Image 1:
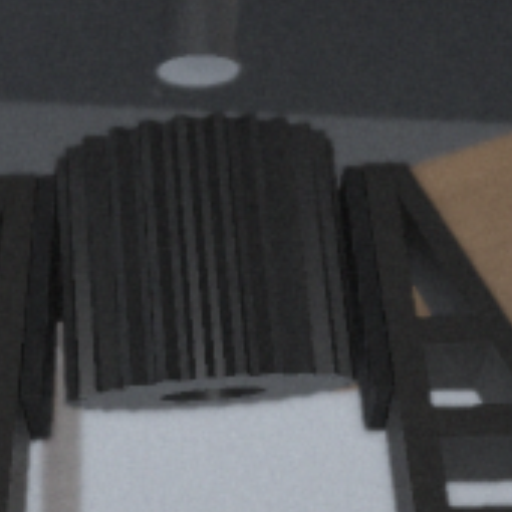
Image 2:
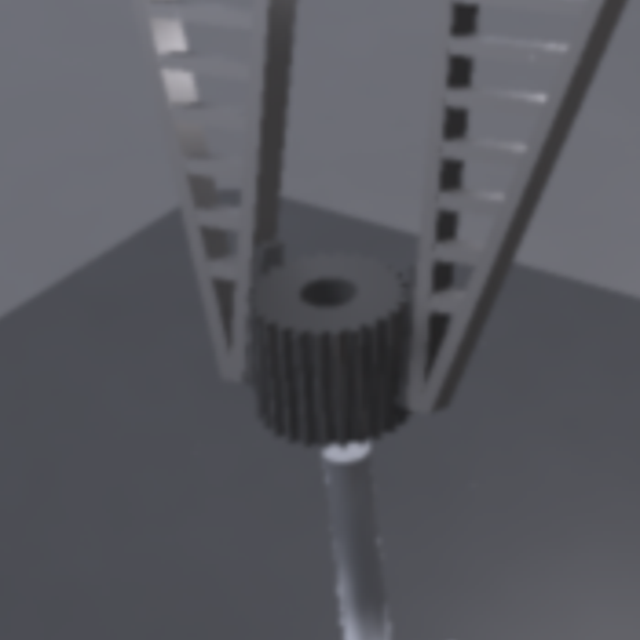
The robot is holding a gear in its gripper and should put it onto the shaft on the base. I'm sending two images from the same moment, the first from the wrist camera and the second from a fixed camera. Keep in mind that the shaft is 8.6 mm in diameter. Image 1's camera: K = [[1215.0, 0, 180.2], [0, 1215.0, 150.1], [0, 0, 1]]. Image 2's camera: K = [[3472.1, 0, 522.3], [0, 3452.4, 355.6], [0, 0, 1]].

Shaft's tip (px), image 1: [198, 71]
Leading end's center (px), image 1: [193, 158]
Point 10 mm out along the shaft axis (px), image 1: [201, 161]
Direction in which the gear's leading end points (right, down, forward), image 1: [-0.08, -0.95, 0.30]
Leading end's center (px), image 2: [336, 405]
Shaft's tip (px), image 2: [346, 449]
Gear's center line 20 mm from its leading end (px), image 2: [329, 311]
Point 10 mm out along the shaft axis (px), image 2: [341, 402]
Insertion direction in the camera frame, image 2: [0.07, 0.86, 0.50]
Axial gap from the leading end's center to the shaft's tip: 9.4 mm
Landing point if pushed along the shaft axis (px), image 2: [341, 450]
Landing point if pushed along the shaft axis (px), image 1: [190, 73]
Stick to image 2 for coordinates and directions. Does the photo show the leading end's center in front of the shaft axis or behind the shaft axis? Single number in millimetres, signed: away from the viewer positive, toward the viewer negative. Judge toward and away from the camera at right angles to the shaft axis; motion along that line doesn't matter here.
-0.2
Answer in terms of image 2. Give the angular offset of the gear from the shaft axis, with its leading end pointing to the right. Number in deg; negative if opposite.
-2
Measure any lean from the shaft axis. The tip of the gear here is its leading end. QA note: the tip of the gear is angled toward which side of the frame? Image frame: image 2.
Left
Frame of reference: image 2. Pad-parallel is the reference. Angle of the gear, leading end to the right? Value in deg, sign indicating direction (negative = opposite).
-3
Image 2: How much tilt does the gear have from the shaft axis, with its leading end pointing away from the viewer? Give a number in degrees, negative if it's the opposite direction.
2
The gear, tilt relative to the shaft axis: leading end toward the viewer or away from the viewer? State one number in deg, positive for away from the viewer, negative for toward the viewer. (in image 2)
2
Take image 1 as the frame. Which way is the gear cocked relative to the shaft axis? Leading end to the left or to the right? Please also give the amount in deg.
Left, 3 degrees
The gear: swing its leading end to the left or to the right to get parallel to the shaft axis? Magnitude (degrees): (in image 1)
Right, 3 degrees
